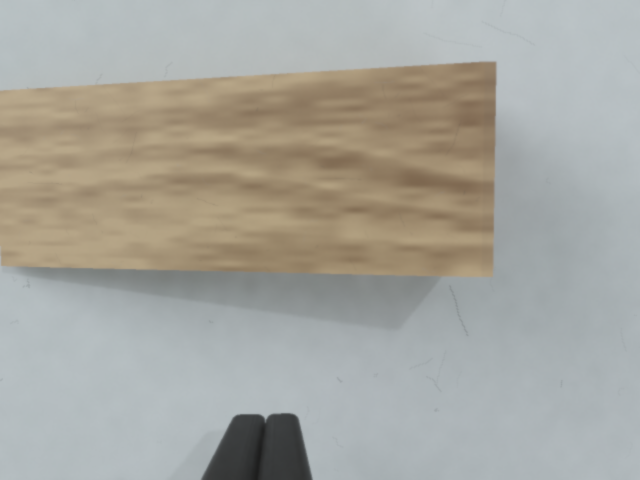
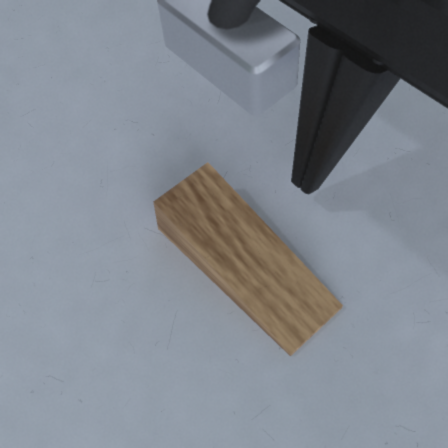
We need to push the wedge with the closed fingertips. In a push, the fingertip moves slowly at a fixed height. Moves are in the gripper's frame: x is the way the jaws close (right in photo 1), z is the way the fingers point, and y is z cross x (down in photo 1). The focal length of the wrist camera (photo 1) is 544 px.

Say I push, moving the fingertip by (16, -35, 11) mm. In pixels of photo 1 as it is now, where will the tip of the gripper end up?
(344, 241)

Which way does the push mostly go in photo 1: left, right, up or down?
up

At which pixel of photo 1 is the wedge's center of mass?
(289, 176)

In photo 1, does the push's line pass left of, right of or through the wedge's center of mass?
Right of it

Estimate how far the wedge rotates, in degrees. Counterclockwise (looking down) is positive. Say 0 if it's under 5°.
10
